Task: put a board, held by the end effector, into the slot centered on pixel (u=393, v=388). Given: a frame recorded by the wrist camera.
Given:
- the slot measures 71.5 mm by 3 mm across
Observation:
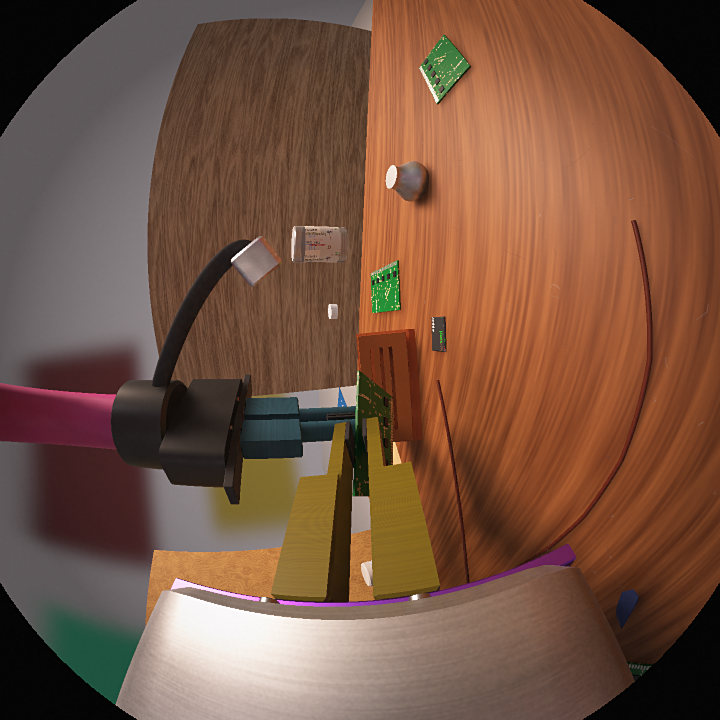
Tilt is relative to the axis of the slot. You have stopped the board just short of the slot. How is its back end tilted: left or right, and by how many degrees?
Left, 19°
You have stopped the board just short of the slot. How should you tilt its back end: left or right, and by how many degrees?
Right, 19°
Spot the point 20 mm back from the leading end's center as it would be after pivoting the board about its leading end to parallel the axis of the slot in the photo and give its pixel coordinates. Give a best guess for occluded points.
(389, 455)
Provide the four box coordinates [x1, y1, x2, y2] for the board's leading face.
[390, 398, 393, 493]
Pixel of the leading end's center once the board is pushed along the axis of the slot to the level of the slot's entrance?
(397, 425)
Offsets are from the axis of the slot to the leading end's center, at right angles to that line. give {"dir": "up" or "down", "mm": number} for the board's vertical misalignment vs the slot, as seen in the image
{"dir": "down", "mm": 32.3}
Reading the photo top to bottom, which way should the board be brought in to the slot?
Toward the top
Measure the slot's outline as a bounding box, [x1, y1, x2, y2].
[388, 346, 398, 429]
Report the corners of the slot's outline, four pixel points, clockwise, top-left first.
(388, 347), (392, 346), (398, 429), (394, 429)
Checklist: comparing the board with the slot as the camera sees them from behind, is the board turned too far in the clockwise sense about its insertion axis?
No
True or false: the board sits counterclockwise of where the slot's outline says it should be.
True.
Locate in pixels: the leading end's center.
(392, 444)
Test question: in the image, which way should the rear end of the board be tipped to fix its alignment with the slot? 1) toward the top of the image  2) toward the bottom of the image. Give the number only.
2
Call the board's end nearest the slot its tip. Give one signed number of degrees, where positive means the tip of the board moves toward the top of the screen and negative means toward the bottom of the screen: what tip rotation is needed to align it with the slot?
27
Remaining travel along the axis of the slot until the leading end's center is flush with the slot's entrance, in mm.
Hard to tell from nearly end-on: probably 42 to 65 mm. A side view would help.
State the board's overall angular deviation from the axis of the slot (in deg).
34
